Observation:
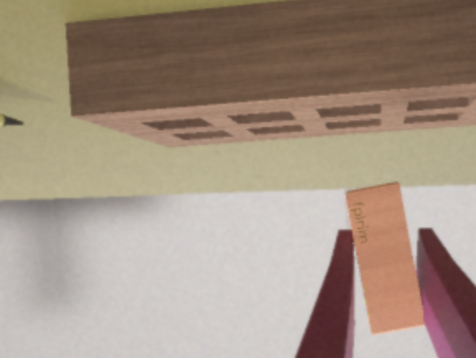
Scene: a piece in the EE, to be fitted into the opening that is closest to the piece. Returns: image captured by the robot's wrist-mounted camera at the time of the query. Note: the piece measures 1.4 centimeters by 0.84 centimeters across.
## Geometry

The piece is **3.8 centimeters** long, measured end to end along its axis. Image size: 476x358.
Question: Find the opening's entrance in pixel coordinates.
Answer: [349, 111]

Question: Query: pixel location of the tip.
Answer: [370, 186]

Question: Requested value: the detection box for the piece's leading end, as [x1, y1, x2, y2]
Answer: [346, 181, 396, 191]

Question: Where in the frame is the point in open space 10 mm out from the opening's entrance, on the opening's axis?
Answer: [351, 149]

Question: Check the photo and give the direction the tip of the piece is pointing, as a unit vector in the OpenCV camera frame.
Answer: [-0.19, -0.98, -0.04]

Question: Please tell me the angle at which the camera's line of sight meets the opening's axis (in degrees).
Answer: 77.3 deg

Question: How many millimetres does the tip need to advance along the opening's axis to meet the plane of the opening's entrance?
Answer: 20 mm

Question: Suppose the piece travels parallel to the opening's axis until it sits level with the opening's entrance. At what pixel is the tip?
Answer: [366, 109]

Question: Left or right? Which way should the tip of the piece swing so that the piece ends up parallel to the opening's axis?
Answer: right

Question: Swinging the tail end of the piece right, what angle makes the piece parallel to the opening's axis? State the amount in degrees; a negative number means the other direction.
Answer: -7.4

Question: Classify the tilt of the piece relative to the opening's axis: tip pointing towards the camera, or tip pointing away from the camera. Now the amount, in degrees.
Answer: towards, 2.0 deg

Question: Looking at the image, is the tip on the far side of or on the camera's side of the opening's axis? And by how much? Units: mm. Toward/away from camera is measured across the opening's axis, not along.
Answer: 0 mm

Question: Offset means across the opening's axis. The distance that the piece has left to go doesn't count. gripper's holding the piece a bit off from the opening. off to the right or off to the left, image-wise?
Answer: to the right

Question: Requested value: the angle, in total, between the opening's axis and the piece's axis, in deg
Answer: 7.7 deg
